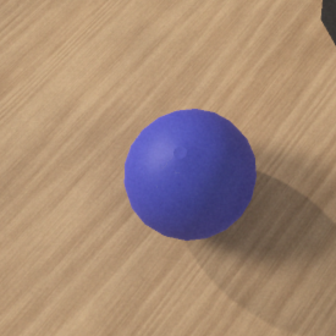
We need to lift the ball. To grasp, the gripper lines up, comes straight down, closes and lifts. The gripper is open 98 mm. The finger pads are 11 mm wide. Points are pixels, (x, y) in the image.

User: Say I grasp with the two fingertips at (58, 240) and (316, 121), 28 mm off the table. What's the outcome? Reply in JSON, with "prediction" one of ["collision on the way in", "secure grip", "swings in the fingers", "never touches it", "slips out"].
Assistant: {"prediction": "secure grip"}
